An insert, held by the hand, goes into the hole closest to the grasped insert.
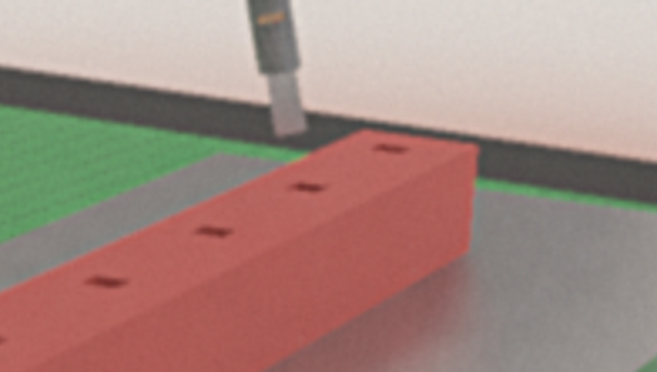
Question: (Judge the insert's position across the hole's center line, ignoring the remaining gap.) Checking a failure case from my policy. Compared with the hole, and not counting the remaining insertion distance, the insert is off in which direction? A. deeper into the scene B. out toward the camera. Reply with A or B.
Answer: B
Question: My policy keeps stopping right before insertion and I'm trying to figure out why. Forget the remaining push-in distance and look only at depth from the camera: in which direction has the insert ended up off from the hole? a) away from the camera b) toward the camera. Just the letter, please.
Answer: b
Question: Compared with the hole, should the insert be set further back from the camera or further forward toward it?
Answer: Further back
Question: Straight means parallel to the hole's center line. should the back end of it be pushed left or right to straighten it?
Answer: right
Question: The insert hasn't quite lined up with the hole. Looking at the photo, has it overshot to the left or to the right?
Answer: It has overshot to the left.
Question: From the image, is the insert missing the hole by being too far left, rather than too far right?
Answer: Yes
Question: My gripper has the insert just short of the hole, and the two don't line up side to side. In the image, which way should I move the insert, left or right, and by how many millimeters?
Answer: Right, 3 mm
